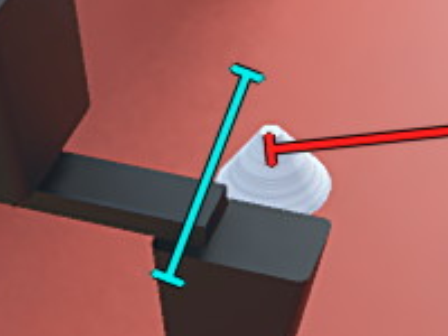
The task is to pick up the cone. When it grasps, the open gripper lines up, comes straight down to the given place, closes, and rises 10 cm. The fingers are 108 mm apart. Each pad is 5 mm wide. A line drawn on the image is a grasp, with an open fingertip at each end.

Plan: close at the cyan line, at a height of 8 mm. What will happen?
The fingers miss it, and close on air.
